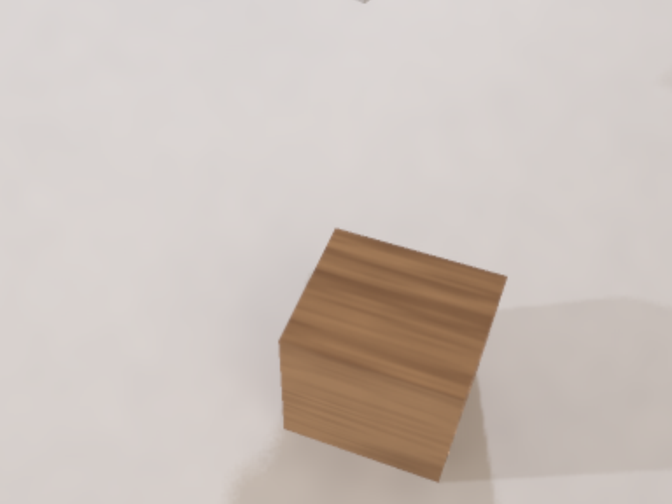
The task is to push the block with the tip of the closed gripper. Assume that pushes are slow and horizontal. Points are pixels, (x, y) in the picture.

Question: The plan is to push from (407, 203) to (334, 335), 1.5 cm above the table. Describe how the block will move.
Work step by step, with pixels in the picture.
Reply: In the picture, it goes mostly down.
The center of mass is at (388, 357). Projected to the push's height, it's at (386, 368).
The push's line passes left of the center of mass.
Pushing down, left of the center of mass, turns it counterclockwise.
Answer: It slides, and turns counterclockwise by about 40° (seen from above).
